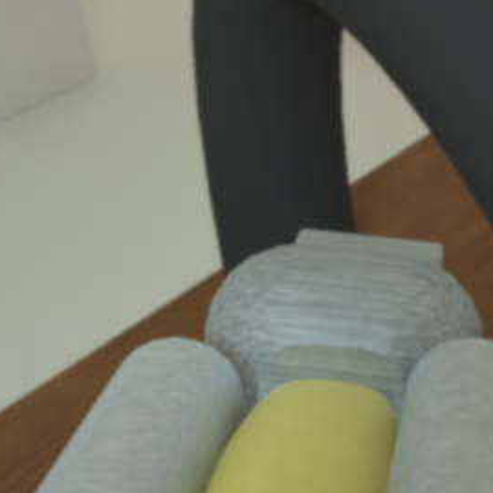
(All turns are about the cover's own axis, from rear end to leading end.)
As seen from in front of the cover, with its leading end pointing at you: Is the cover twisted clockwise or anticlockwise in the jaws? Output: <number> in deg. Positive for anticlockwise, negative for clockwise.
6
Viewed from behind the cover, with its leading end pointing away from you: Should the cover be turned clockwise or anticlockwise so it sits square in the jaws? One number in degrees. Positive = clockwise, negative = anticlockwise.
-6
